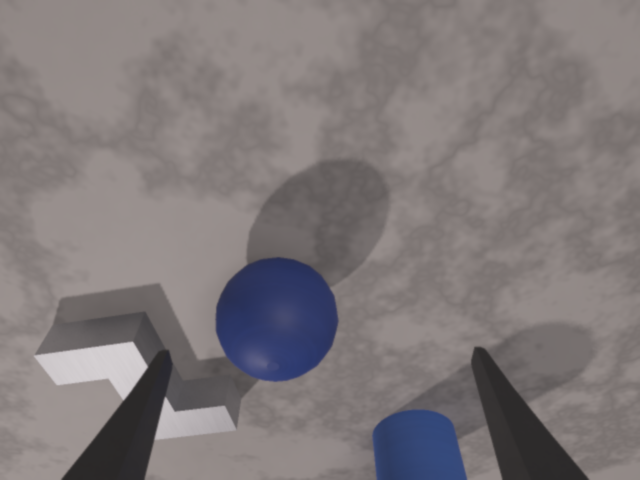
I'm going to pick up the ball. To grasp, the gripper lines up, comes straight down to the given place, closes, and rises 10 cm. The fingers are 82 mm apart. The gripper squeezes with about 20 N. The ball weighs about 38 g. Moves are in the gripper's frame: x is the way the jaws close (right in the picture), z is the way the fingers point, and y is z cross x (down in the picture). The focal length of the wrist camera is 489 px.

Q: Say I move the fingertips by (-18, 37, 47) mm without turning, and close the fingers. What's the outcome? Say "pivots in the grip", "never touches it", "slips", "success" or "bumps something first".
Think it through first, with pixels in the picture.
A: Open fingertips: (172, 328) and (380, 326)
Their height above the table: 31 mm
Way in: clear.
The fingers overlap it by 19 mm from their tips.
Width at the pads: 47 mm
Once gripped, the pads press on it about 10° from head-on.
Weight: about 38 g
Center of mass: (277, 317), 2 mm horizontally from the middle of where it's gripped
The pads can hold that.
Answer: success

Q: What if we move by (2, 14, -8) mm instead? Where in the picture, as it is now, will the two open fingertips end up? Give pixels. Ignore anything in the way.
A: (180, 412) and (478, 409)

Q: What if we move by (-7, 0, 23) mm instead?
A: (167, 298) and (431, 295)
